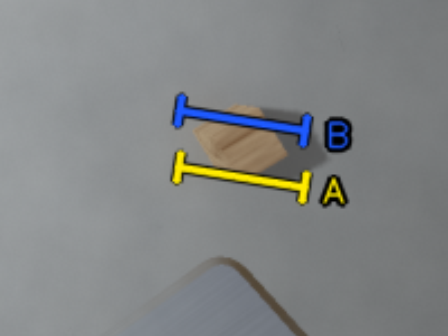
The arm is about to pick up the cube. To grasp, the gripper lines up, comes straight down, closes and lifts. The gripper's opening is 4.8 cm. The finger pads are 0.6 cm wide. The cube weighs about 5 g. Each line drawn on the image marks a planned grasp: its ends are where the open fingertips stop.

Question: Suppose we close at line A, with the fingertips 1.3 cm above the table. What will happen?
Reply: It slips out as the fingers close.
